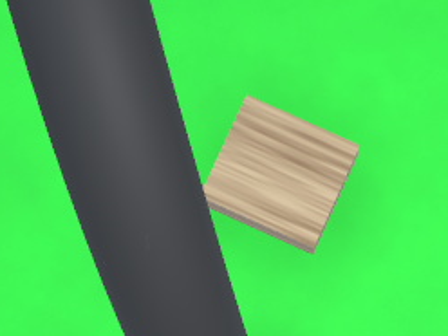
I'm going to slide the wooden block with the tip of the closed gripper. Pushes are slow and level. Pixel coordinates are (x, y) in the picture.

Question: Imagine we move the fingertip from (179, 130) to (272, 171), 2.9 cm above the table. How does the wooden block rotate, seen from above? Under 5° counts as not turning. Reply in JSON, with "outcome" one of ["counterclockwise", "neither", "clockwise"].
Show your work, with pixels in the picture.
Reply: In the picture, it goes mostly right.
The center of mass is at (280, 176).
The push's line passes through the center of mass.
Pushing right, through the center of mass, slides it with almost no turn.
Answer: {"outcome": "neither"}
